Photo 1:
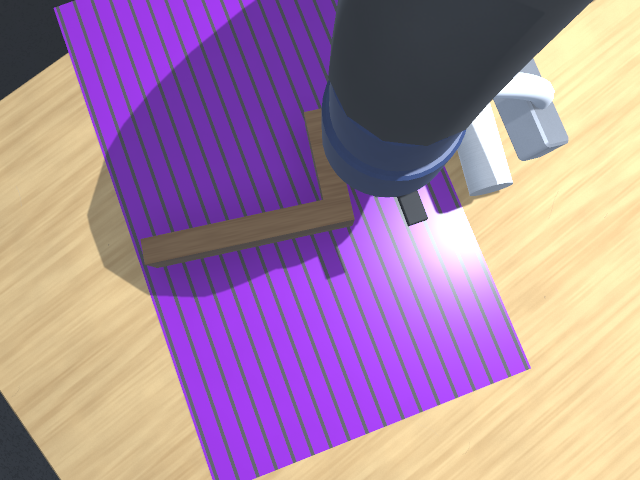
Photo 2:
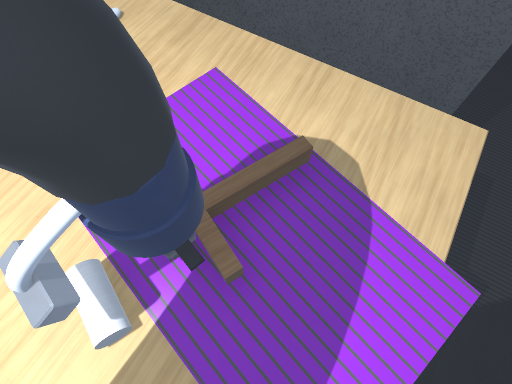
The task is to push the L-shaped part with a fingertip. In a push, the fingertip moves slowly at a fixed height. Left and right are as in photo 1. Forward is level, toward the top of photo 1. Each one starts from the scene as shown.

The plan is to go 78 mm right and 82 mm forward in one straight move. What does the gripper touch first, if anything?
The rod

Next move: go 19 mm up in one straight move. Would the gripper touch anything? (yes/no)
no

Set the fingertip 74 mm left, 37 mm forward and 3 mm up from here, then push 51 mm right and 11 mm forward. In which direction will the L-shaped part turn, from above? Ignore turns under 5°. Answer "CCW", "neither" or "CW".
CW

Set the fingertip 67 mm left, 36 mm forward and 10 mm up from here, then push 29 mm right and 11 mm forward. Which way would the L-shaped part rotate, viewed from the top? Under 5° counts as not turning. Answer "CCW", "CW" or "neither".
CW

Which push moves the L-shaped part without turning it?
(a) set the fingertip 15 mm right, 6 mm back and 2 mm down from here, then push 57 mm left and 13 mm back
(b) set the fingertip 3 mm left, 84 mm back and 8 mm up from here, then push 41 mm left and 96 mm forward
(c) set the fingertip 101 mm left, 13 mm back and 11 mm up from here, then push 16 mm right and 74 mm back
(a)

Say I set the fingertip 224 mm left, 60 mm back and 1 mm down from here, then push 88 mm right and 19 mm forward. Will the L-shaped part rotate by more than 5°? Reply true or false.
false

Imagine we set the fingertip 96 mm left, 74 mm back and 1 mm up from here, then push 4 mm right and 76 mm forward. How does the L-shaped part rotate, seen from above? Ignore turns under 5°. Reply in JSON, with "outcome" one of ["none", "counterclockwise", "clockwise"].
{"outcome": "clockwise"}

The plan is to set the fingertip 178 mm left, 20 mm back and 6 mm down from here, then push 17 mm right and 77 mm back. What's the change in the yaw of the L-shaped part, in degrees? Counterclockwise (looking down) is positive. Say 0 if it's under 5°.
26

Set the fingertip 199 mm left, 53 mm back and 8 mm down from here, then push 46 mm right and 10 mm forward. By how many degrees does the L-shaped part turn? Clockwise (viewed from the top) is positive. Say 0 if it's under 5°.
0

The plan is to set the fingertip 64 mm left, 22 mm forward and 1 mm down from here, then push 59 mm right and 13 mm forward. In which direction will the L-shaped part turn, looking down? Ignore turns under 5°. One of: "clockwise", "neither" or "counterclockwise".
clockwise
